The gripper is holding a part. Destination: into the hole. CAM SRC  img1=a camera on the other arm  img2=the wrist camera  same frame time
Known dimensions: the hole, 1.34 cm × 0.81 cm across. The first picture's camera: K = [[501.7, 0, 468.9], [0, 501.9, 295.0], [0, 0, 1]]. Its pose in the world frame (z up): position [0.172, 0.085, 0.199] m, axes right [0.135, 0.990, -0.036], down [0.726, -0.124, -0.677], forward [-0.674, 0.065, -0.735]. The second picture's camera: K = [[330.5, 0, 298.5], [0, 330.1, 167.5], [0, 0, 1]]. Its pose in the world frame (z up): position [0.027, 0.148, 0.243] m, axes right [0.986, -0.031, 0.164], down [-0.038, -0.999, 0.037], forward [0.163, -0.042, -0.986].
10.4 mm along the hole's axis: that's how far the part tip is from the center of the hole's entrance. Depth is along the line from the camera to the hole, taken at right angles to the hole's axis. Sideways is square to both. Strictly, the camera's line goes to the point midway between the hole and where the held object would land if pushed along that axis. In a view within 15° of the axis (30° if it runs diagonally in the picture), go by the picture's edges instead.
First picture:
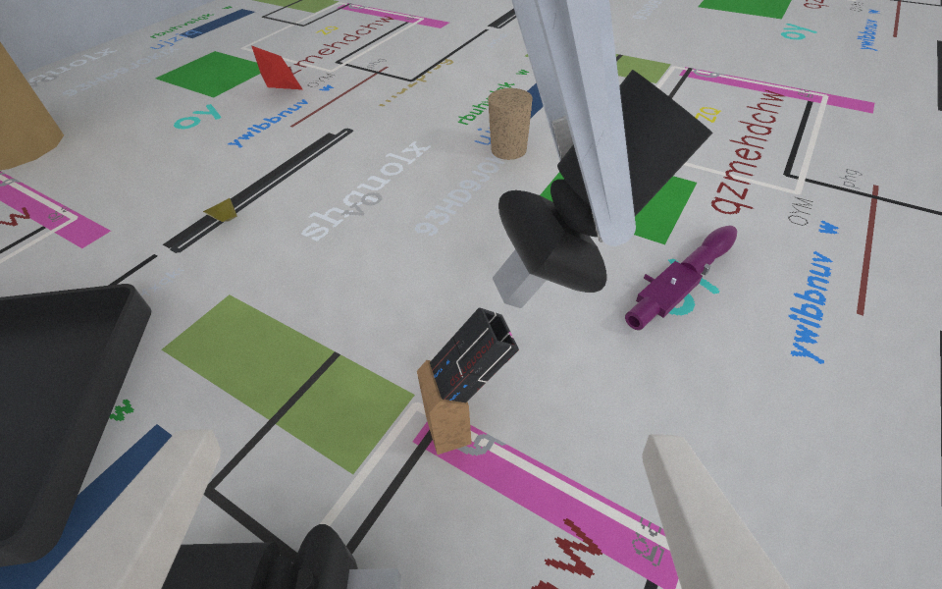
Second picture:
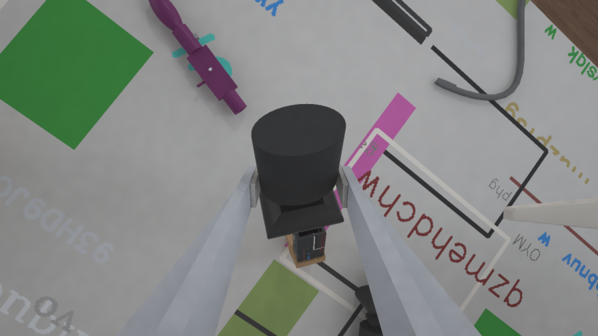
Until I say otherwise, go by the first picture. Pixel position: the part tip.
x=506, y=293
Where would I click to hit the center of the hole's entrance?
x=499, y=327
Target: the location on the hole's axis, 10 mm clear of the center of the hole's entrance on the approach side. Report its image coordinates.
x=517, y=308
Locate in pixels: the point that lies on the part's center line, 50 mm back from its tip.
x=603, y=179
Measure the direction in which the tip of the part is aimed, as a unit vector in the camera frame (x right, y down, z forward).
[-0.56, 0.69, 0.46]
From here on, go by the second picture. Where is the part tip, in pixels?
x=299, y=225
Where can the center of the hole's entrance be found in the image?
x=308, y=227
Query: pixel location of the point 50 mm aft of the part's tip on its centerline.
x=299, y=173
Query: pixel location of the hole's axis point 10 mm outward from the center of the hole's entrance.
x=309, y=218
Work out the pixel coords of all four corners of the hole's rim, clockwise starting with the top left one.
x=295, y=224, x=318, y=218, x=322, y=230, x=299, y=236
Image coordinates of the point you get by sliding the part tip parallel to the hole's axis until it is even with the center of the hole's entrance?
x=299, y=234
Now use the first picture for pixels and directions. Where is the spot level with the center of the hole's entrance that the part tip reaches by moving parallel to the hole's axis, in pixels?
x=488, y=313
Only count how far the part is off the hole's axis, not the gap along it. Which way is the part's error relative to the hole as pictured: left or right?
Left
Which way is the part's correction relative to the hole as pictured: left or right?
Right
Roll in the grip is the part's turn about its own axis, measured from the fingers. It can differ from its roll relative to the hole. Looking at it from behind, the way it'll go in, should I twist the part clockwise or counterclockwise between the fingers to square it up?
clockwise
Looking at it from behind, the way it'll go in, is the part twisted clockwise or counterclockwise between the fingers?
counterclockwise
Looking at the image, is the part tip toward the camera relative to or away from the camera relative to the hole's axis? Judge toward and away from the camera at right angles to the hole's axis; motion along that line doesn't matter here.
away
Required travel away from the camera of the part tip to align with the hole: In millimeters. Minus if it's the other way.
-2.5
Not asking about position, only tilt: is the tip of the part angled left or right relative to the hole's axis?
right
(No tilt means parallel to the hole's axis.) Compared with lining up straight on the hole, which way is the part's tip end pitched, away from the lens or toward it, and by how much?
Away from the lens, 2°
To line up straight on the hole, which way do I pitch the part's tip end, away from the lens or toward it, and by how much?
Toward the lens, 2°
